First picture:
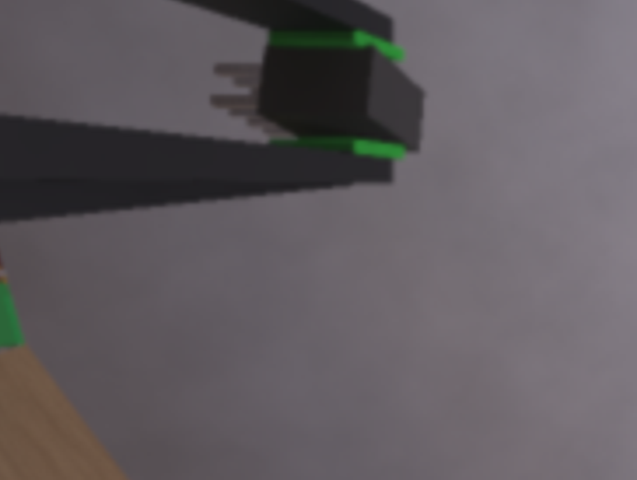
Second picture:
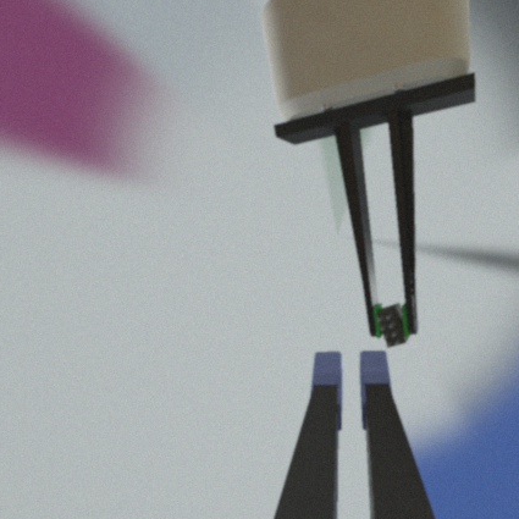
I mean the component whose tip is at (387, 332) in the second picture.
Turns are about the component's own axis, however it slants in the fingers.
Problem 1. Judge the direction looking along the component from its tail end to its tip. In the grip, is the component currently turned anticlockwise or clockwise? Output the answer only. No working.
clockwise

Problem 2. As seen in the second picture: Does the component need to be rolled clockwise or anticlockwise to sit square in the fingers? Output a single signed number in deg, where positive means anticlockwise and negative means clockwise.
-13

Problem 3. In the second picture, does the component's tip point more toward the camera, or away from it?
toward

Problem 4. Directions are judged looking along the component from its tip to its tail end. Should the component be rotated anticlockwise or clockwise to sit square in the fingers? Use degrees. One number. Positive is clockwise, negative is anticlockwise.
13

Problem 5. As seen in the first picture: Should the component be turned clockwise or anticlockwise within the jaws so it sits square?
anticlockwise
